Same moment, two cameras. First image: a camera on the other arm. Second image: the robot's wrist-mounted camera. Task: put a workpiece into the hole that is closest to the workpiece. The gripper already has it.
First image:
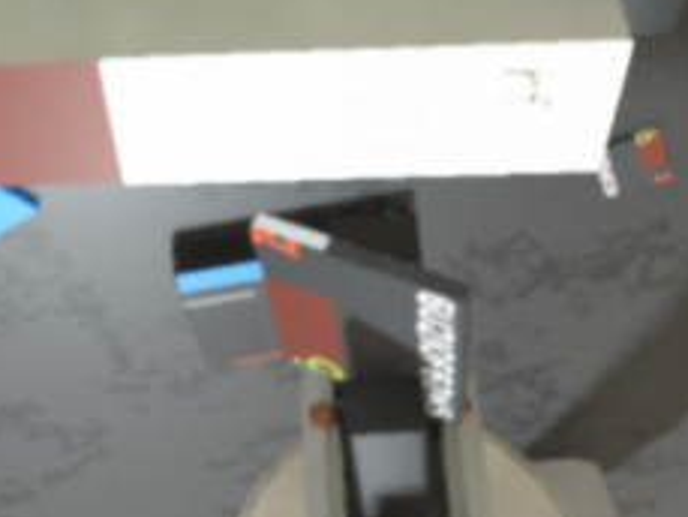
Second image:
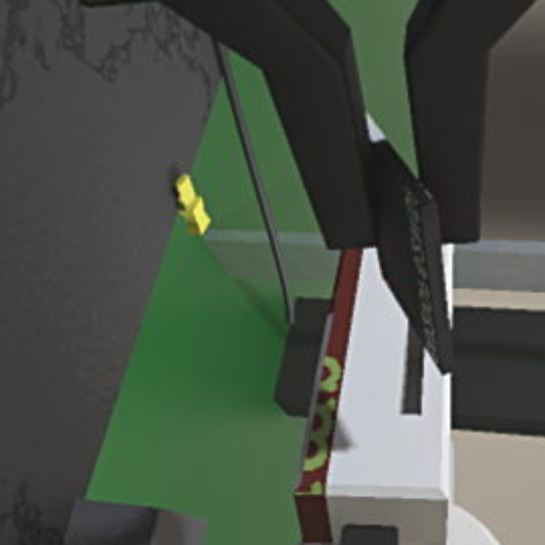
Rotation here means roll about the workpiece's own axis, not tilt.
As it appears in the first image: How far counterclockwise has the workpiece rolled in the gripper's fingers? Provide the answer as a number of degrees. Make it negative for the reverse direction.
-26.4

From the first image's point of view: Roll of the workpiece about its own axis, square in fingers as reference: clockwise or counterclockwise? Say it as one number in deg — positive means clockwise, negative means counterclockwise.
26.4

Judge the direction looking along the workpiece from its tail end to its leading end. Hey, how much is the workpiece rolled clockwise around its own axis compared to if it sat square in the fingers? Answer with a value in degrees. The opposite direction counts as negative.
-26.4

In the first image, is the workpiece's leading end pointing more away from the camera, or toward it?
Toward
